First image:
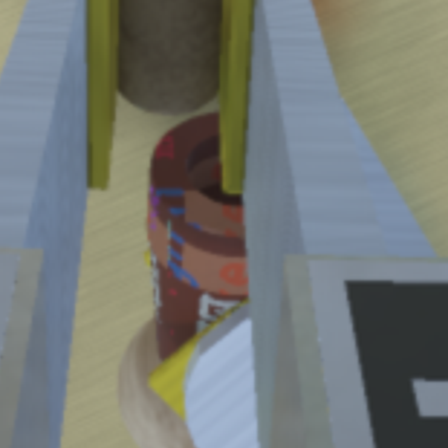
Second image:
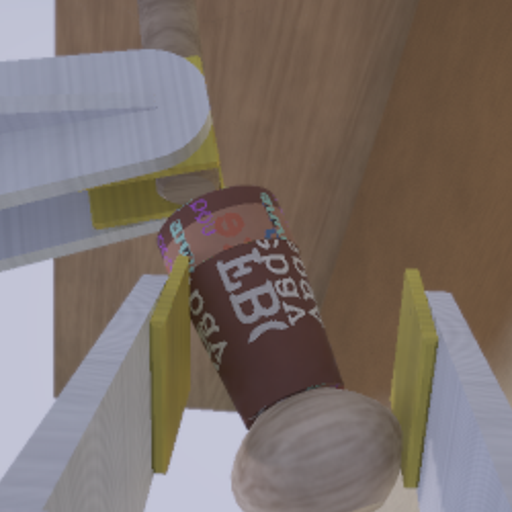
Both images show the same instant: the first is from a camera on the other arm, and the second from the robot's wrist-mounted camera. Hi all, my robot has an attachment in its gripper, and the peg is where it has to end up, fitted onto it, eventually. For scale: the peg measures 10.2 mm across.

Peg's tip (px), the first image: (168, 94)
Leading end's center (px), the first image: (237, 168)
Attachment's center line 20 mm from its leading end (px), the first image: (222, 290)
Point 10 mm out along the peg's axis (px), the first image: (166, 180)
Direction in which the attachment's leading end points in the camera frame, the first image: [0.06, -0.80, -0.60]
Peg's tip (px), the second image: (188, 190)
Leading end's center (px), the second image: (217, 222)
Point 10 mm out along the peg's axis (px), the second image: (195, 245)
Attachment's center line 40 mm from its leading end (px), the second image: (322, 472)
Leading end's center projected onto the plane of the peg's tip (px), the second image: (209, 160)
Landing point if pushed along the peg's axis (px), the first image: (241, 77)
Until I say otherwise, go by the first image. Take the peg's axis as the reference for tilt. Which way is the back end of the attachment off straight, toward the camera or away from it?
Away from the camera, by 14°.
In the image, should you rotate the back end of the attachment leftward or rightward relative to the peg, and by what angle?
Rightward, 2°
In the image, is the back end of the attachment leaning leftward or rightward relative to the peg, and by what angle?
Leftward, 2°
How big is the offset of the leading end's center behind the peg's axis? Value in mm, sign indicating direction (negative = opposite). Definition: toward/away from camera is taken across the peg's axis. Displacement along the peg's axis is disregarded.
4.4
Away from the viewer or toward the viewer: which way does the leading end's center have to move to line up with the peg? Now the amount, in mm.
Toward, 4.4 mm
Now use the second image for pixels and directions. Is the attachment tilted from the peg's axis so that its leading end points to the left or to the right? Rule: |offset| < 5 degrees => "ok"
Left
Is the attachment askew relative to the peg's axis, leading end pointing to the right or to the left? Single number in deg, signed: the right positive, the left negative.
-14
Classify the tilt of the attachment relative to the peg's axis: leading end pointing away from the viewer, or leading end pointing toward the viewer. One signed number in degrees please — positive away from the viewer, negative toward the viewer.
-1
